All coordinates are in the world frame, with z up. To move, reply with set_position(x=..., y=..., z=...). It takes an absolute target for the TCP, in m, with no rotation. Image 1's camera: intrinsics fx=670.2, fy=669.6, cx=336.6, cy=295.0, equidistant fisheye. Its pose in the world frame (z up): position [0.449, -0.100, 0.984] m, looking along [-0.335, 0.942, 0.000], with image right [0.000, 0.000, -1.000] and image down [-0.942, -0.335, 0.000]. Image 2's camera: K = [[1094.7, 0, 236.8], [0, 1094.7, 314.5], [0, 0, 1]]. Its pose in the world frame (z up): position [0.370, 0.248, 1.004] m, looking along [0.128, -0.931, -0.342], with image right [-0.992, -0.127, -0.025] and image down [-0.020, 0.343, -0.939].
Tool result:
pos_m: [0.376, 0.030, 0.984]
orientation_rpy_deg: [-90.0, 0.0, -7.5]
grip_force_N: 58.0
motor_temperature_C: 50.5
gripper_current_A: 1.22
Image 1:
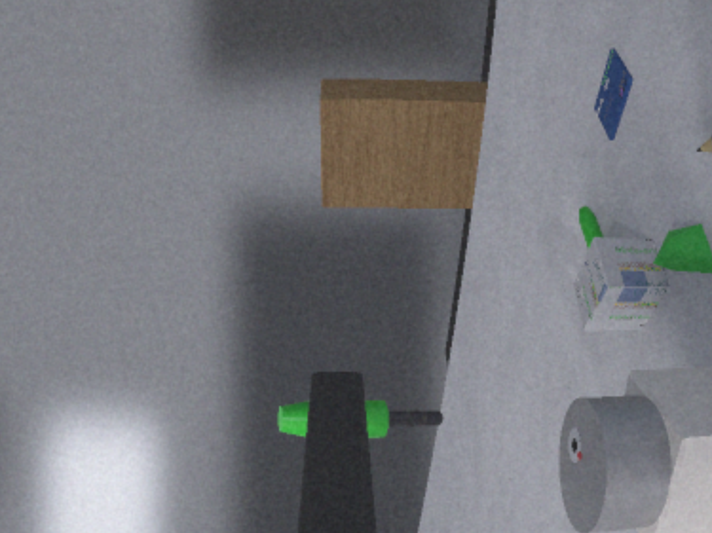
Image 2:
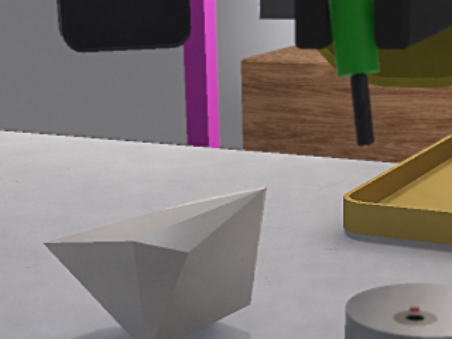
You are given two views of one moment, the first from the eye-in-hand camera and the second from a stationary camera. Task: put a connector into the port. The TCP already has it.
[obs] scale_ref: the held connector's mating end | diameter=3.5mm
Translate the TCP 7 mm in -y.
set_position(x=0.376, y=0.023, z=0.984)
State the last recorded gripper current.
1.22 A
